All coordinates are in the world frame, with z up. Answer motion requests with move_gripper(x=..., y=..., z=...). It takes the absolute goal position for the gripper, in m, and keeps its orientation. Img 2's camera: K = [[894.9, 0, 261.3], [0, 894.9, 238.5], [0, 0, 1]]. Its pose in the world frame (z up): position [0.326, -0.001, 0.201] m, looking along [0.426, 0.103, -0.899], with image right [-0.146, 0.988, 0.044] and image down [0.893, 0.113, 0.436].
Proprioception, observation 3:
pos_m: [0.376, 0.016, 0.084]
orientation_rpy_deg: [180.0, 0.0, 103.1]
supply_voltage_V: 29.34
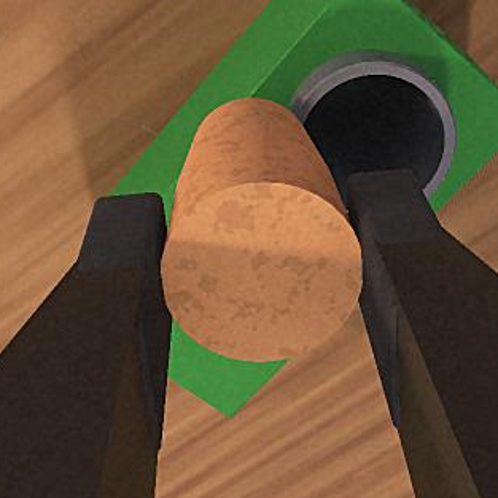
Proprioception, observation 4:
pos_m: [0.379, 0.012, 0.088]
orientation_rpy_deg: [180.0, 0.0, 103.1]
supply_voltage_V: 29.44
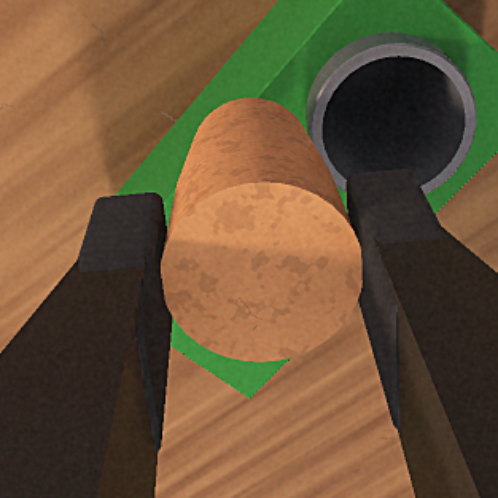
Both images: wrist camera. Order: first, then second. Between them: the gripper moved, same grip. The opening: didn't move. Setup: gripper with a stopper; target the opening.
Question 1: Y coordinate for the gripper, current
0.012 m
